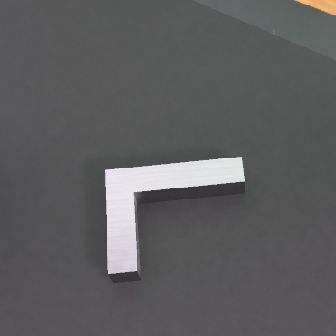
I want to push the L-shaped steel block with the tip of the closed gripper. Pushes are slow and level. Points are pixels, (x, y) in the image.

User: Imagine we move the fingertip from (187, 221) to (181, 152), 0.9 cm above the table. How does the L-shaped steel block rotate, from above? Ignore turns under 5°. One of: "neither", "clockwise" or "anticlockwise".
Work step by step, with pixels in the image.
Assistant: In the image, it goes mostly up.
The center of mass is at (156, 202).
The push's line passes right of the center of mass.
Pushing up, right of the center of mass, turns it counterclockwise.
Answer: anticlockwise
